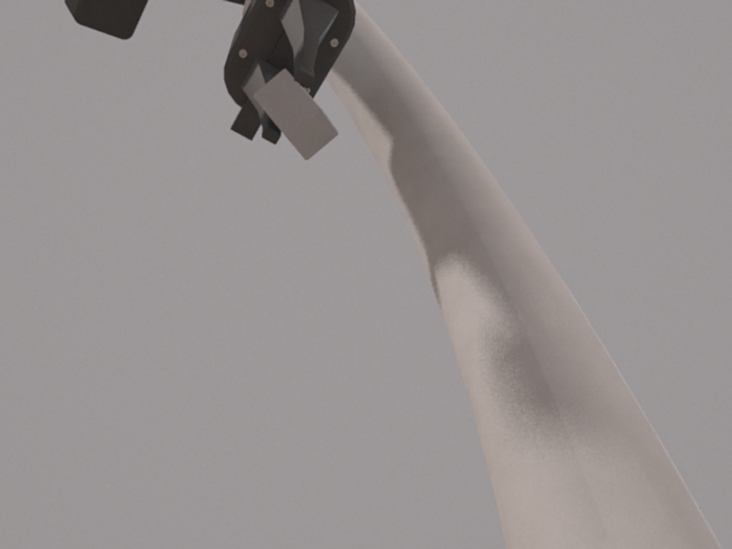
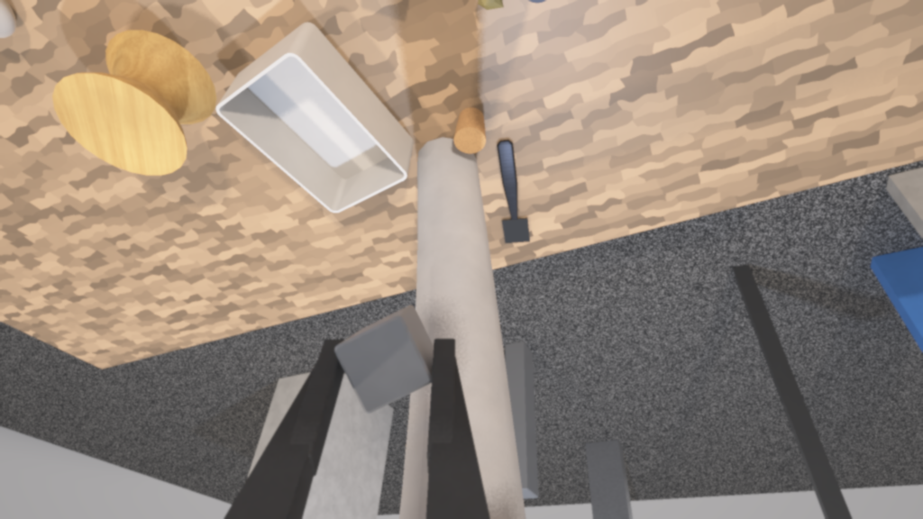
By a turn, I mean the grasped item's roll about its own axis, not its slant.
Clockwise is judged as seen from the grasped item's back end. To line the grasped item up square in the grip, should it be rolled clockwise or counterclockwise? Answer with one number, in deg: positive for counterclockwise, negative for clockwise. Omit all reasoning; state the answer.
-26
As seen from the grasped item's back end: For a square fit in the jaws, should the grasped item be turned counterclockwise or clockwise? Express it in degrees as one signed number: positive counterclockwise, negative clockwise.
-26
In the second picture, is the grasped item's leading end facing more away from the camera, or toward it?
Away
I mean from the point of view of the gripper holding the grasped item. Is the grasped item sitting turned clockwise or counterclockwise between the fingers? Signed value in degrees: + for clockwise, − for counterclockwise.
-26
